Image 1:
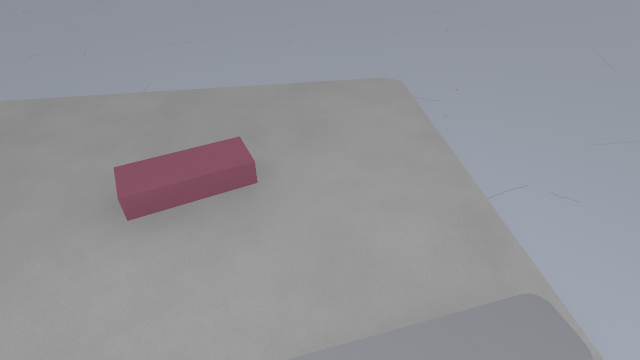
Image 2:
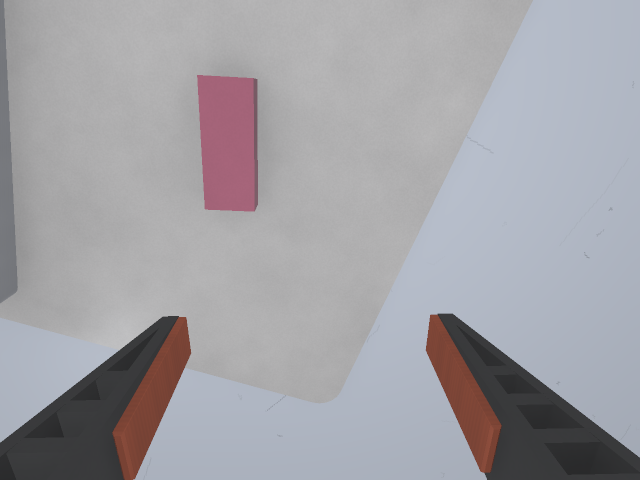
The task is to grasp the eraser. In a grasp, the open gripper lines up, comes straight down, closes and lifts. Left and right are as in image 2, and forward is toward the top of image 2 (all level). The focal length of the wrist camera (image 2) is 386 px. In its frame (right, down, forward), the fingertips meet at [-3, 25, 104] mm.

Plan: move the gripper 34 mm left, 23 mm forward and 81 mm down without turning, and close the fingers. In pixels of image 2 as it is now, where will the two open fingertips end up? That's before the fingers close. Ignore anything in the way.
[157, 183] and [303, 183]

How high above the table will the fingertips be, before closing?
6 mm

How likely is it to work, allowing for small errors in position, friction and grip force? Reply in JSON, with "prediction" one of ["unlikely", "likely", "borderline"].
{"prediction": "likely"}

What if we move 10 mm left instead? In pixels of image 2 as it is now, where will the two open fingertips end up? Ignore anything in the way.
[153, 336] and [392, 334]

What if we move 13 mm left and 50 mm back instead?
[167, 469] and [371, 465]

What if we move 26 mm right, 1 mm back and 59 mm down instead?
[294, 250] and [448, 249]
